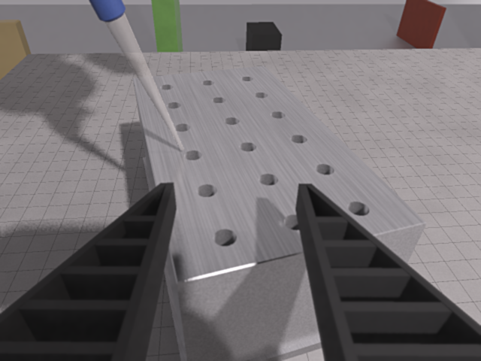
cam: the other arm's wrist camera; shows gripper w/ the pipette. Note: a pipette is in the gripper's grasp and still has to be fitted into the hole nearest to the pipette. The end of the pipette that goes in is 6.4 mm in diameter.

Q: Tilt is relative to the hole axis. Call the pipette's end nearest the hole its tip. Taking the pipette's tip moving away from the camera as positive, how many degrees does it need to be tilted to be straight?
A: -8°
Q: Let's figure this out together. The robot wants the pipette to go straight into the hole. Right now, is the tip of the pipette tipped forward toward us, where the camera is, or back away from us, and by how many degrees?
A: Back away from us, 8 degrees.
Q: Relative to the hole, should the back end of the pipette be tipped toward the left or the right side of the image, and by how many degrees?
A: Toward the right side, 17 degrees
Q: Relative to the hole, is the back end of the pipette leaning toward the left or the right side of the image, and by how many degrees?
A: Toward the left side, 17 degrees
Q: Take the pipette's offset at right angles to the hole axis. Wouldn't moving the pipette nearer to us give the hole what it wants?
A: Yes
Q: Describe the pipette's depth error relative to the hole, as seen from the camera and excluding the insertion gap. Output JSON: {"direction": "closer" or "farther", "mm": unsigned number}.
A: {"direction": "farther", "mm": 2.3}
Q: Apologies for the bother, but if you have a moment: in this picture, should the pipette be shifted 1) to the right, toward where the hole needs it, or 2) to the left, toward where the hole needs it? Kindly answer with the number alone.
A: 1
